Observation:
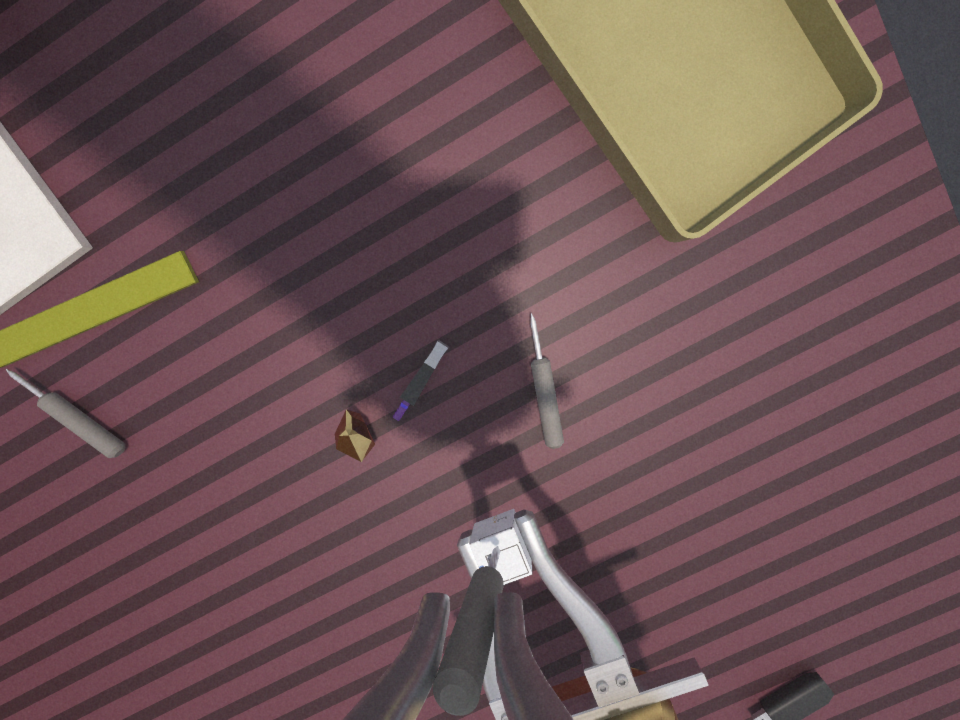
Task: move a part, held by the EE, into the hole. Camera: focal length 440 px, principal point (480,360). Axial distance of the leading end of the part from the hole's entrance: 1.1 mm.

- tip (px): (497,546)
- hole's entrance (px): (491,558)
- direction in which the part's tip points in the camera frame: [0.16, -0.01, 0.99]
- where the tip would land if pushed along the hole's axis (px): (498,545)
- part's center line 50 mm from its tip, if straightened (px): (489,629)
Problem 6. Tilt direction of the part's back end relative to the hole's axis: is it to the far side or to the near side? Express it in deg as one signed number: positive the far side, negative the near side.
1
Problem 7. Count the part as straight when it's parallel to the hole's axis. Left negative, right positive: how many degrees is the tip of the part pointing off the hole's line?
5°
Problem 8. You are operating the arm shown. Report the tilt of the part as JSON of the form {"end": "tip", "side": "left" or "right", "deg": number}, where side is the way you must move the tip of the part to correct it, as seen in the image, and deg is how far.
{"end": "tip", "side": "left", "deg": 5}
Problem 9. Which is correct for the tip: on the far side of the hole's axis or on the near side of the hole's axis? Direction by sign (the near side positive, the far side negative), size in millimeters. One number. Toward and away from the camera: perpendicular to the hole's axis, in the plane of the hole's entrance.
5
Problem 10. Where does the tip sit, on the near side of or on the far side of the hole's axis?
near side
